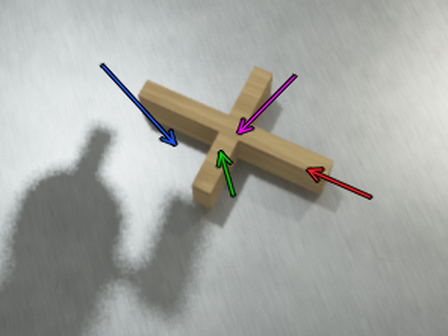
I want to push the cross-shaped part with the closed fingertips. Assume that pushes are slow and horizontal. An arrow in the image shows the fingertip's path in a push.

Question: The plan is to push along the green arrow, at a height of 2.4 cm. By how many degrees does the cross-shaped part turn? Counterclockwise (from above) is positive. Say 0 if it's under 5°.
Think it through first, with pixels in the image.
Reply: The push goes from [233, 195] to [221, 152].
In the image, it goes mostly up.
The center of mass is at [233, 136].
The push's line passes left of the center of mass.
Pushing up, left of the center of mass, turns it clockwise.
Answer: -15
